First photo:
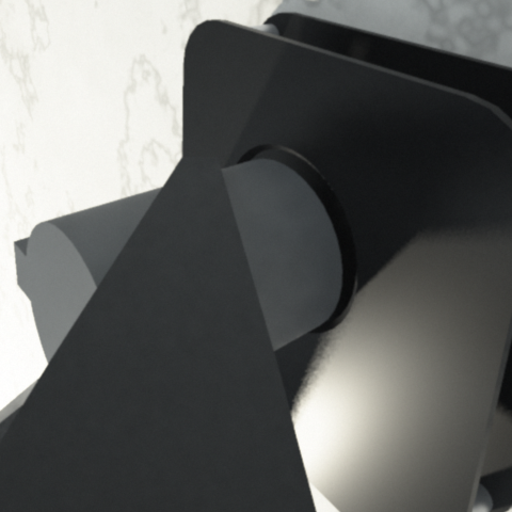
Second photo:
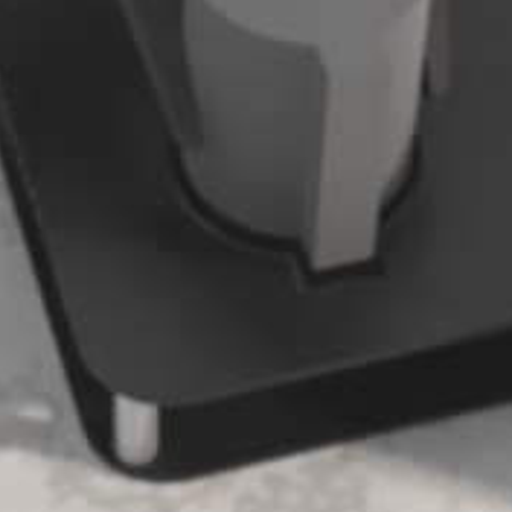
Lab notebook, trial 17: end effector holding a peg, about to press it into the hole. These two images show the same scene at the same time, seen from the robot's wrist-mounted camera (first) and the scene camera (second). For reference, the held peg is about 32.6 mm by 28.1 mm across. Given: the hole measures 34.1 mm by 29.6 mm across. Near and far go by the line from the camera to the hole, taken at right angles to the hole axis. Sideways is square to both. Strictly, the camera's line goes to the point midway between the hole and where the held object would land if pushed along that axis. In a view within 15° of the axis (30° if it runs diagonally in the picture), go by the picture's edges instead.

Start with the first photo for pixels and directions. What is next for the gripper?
It's lined up and straight, so guide it straight in.
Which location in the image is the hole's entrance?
[284, 238]
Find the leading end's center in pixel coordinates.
[277, 243]
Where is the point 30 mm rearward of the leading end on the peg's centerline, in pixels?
[106, 315]
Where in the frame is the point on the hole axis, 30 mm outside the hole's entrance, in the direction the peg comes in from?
[116, 308]
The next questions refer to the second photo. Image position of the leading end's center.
[296, 144]
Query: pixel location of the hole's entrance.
[293, 153]
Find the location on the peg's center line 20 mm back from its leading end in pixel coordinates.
[303, 36]
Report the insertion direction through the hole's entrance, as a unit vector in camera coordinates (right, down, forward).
[-0.03, 0.66, 0.75]
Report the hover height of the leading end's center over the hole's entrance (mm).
2 mm
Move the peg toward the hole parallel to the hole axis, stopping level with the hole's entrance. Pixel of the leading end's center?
[295, 152]
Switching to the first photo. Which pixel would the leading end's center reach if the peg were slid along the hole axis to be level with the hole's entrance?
[285, 240]
